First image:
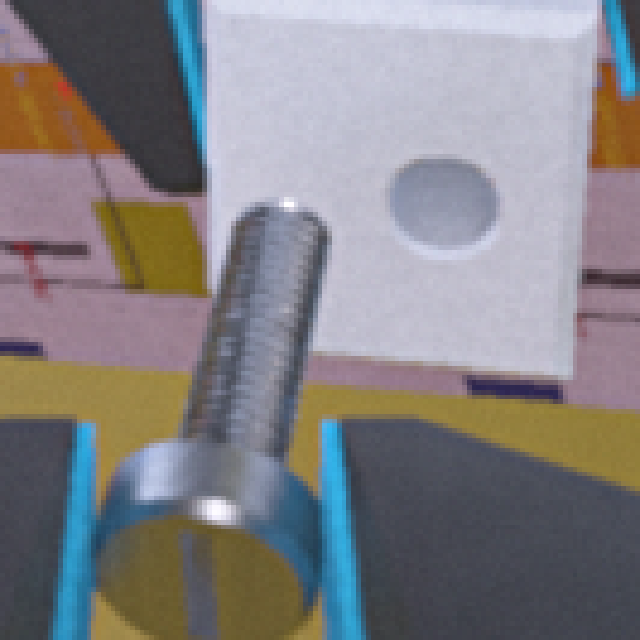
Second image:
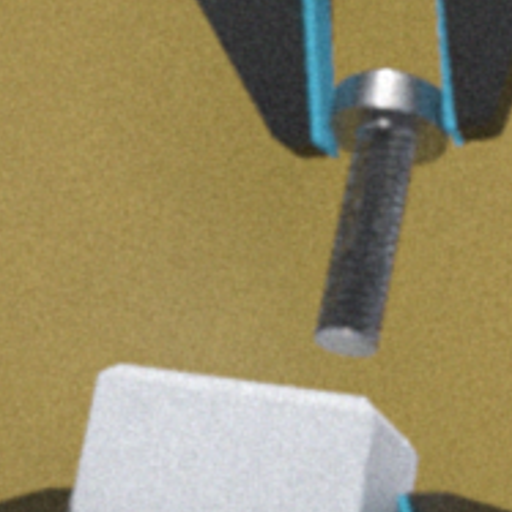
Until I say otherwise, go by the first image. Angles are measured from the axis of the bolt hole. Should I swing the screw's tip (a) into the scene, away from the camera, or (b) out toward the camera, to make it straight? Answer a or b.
a

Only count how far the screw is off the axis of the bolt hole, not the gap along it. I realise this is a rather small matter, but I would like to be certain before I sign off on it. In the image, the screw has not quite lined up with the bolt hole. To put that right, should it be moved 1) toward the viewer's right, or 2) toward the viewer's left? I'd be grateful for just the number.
1

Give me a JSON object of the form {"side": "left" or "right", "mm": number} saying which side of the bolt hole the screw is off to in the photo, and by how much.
{"side": "left", "mm": 9}

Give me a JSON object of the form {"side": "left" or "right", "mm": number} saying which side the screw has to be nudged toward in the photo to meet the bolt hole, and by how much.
{"side": "right", "mm": 9}
